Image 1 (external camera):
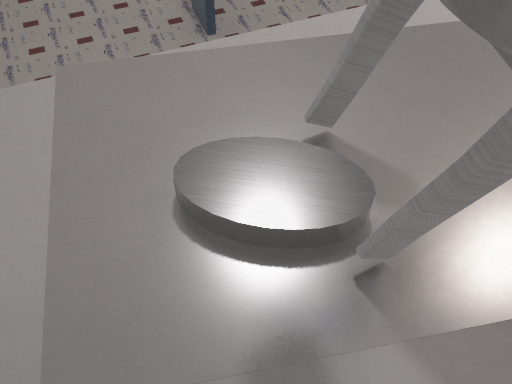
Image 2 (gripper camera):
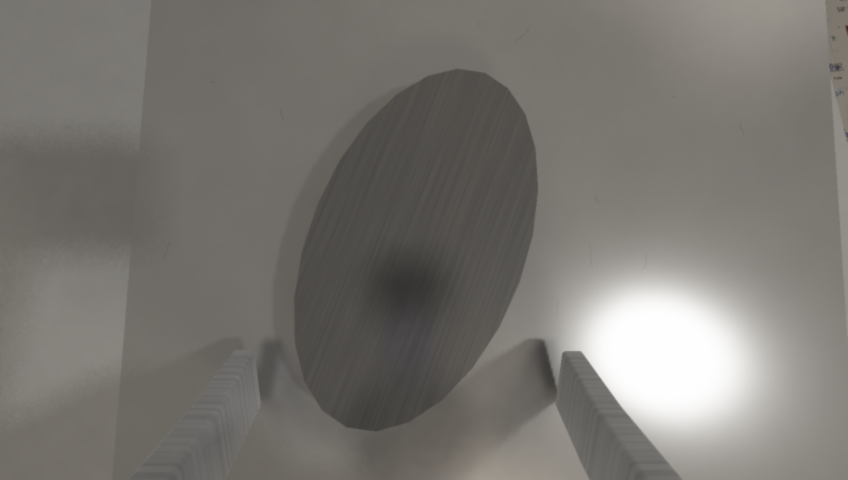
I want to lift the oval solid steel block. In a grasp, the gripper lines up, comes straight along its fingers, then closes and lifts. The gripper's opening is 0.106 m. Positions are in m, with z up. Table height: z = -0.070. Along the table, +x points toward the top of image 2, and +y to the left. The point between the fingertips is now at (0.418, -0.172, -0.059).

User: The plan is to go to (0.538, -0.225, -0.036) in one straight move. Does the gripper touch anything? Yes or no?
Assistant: Yes
